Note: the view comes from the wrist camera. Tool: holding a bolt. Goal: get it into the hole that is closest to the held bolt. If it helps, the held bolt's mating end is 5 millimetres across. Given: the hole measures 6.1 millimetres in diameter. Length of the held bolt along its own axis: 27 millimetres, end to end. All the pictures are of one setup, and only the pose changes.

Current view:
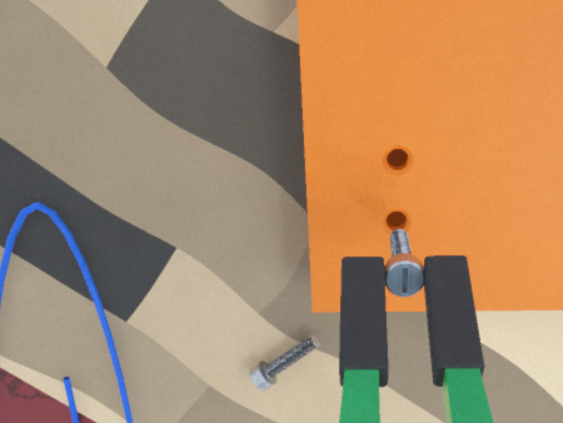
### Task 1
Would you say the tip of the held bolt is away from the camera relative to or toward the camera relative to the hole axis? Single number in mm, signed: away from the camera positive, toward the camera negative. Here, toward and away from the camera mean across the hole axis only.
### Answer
0.0
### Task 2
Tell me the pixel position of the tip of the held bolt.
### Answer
[398, 236]
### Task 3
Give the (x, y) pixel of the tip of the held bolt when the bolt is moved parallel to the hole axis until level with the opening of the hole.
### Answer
[396, 222]
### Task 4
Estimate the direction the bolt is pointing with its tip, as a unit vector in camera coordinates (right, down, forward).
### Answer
[0.00, -0.44, 0.90]

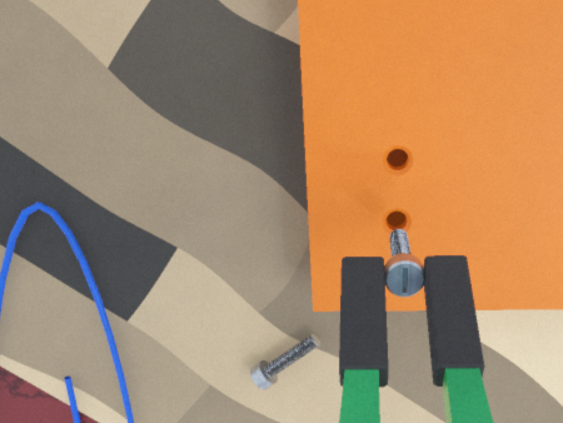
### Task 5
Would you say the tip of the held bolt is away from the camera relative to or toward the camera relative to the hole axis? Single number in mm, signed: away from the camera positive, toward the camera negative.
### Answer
-0.3
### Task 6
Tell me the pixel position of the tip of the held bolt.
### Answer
[398, 236]
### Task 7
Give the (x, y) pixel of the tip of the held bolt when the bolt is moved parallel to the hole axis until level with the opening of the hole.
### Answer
[396, 221]
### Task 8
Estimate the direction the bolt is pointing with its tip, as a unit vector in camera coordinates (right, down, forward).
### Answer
[-0.01, -0.44, 0.90]

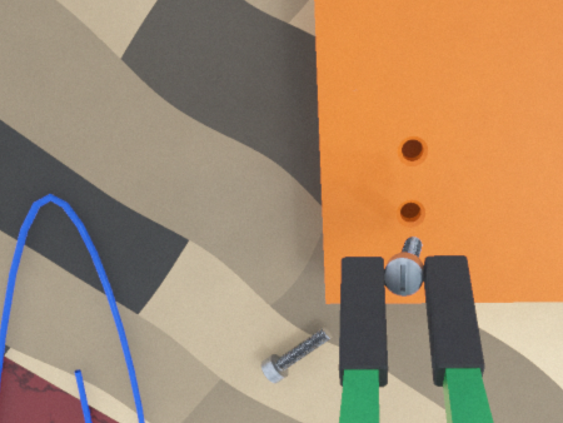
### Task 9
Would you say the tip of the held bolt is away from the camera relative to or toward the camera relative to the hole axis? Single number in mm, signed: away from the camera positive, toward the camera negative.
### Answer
4.3
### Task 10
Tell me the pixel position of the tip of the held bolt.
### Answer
[413, 245]
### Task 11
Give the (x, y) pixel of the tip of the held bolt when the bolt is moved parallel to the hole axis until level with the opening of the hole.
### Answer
[409, 228]
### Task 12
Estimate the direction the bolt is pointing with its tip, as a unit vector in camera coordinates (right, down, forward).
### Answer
[0.16, -0.34, 0.93]

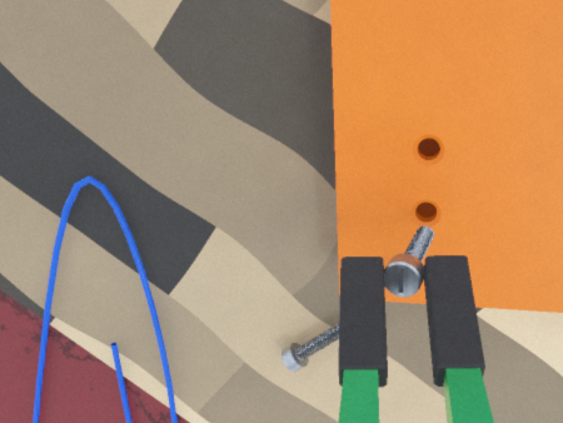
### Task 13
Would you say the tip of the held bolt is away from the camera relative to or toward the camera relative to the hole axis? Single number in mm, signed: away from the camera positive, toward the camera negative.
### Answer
2.1
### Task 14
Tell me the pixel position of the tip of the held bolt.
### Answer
[425, 233]
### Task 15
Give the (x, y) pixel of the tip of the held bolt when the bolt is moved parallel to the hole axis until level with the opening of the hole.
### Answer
[427, 221]
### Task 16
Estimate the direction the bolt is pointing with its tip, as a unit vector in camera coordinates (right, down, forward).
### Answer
[0.29, -0.47, 0.83]
